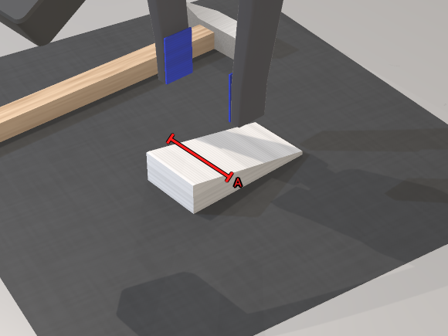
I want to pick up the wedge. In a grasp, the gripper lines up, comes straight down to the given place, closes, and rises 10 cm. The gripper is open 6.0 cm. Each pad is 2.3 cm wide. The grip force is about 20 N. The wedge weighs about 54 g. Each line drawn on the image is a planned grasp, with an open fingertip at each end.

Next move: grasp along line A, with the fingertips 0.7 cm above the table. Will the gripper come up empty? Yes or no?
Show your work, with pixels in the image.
Open fingertips: (170, 138) and (229, 177)
Way in: a finger hits the wedge at (217, 171).
Answer: Yes
